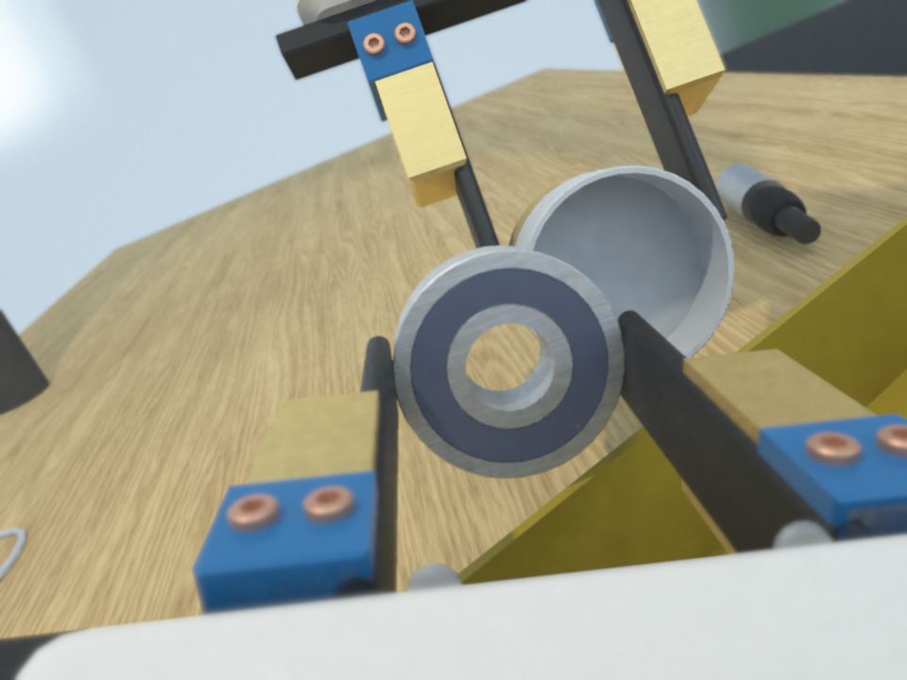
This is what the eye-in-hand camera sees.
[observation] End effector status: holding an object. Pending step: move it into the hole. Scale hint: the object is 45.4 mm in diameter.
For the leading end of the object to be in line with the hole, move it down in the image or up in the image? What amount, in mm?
Up, 15.1 mm

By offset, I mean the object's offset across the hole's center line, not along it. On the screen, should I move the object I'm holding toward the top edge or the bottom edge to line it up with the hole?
top

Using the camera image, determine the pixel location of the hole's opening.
(629, 276)

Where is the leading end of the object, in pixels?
(500, 351)

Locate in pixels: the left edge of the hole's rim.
(529, 277)

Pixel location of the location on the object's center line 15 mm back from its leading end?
(509, 366)

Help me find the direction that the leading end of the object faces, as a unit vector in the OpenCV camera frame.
[-0.06, -0.18, 0.98]

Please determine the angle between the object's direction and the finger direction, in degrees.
8 deg

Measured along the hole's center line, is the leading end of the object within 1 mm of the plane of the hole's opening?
No

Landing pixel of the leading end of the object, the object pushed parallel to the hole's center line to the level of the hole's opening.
(494, 343)

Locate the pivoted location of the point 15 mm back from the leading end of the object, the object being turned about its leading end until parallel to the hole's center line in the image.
(509, 366)

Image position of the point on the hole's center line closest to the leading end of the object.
(643, 280)
